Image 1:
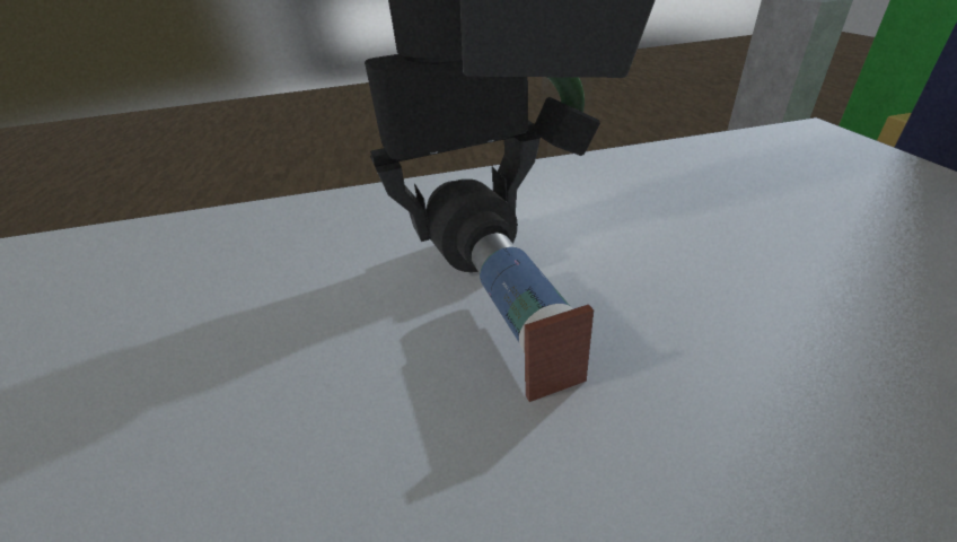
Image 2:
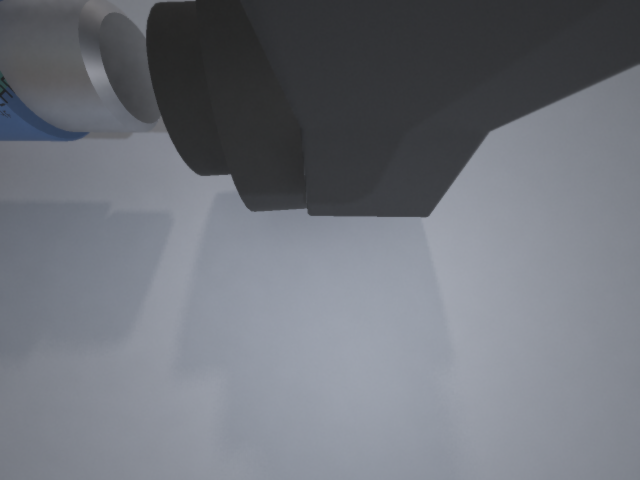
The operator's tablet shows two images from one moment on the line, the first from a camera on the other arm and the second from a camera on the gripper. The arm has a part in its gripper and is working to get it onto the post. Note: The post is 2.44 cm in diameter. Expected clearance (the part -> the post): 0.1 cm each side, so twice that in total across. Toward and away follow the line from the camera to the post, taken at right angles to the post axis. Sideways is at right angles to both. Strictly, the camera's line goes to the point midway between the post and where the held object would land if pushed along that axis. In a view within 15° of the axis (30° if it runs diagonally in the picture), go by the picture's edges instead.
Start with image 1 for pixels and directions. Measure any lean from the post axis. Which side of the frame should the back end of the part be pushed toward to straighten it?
Right

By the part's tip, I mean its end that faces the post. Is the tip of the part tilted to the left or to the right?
The tip is tilted to the right.

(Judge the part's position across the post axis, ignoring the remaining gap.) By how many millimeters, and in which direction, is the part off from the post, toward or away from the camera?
5.2 mm away from the camera

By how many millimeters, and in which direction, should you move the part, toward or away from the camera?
5.2 mm toward the camera

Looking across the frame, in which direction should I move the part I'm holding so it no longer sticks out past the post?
To the left.

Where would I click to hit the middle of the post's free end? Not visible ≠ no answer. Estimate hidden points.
(490, 250)

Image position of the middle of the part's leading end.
(489, 245)

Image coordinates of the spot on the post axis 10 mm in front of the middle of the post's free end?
(484, 242)

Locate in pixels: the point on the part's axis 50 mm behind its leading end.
(456, 210)

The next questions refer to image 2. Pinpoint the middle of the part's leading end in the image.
(189, 100)

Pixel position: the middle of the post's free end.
(137, 73)

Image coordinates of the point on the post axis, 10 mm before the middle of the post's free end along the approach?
(182, 73)

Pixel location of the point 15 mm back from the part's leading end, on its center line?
(256, 98)

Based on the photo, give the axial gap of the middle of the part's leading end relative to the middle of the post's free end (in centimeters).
1.10 cm

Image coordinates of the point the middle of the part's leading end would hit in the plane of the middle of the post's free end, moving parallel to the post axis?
(142, 100)

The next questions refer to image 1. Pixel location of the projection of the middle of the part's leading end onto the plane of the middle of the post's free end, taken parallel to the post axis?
(496, 254)
